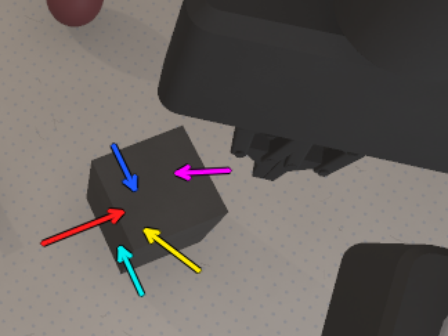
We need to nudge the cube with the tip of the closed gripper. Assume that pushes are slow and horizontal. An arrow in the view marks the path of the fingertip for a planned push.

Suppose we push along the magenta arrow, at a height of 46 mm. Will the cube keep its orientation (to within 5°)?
No.
